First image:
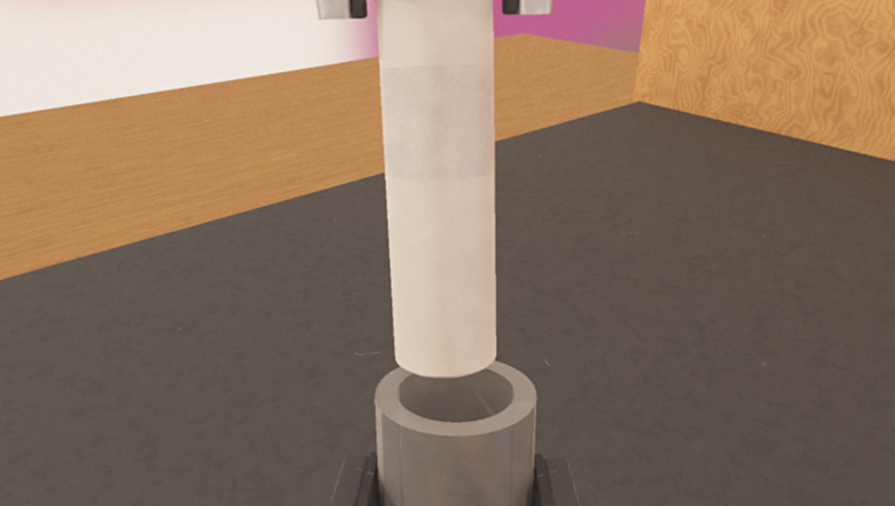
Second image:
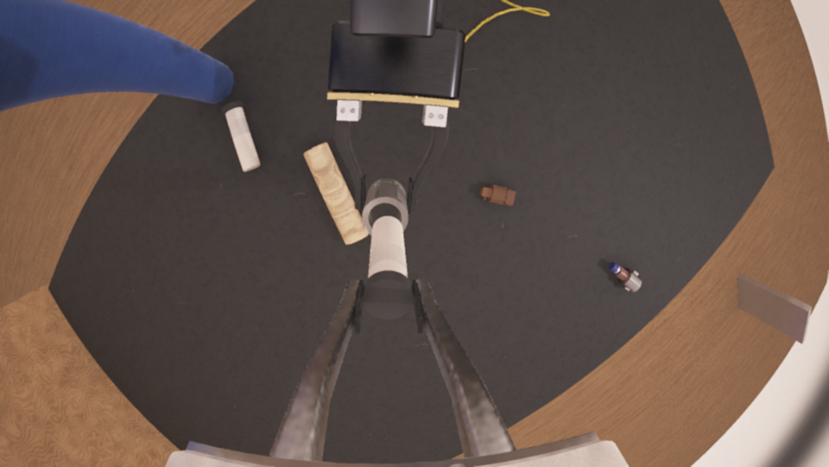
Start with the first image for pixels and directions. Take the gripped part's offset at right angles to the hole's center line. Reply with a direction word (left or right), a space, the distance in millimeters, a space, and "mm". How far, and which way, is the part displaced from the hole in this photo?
left 2.4 mm

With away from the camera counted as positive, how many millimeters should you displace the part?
-7.2 mm

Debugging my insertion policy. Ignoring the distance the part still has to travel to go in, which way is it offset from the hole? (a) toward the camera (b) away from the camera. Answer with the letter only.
b
